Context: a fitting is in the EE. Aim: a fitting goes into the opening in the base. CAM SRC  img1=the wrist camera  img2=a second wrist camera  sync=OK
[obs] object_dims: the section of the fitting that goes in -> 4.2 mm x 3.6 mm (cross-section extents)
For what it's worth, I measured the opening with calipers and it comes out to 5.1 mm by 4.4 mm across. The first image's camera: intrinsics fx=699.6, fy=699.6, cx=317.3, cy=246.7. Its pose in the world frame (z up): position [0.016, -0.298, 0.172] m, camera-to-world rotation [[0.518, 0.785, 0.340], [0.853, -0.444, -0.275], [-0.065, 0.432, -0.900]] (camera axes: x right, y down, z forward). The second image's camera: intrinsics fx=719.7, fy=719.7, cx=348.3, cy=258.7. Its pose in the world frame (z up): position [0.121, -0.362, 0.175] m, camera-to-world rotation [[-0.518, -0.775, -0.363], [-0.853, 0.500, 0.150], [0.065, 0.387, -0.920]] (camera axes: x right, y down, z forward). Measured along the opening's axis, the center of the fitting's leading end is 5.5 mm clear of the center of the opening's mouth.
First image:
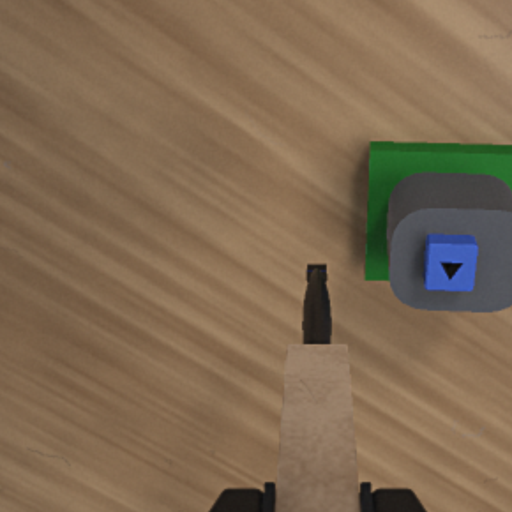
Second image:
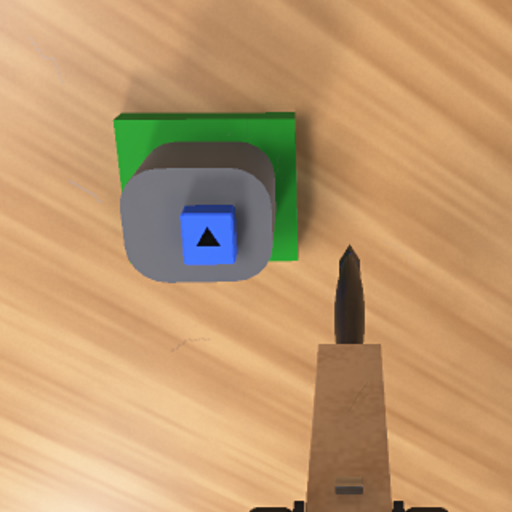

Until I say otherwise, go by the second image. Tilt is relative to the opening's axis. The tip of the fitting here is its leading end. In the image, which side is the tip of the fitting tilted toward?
Right

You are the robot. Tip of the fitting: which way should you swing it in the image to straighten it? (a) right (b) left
b

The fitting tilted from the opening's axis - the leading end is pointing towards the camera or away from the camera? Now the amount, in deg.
Towards, 4°
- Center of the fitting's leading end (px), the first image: [316, 269]
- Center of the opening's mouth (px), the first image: [451, 268]
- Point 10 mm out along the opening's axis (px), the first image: [456, 291]
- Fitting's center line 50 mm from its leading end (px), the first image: [317, 408]
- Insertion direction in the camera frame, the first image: [0.07, -0.43, 0.90]
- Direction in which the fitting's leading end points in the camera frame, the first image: [0.00, -0.37, 0.93]
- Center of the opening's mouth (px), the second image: [208, 239]
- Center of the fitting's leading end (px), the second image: [349, 254]
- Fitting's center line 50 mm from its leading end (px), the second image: [349, 412]
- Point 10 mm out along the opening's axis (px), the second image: [202, 258]
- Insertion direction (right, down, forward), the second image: [-0.07, -0.39, 0.92]
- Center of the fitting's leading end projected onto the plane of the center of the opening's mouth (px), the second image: [348, 244]
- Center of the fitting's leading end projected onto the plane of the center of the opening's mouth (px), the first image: [318, 257]
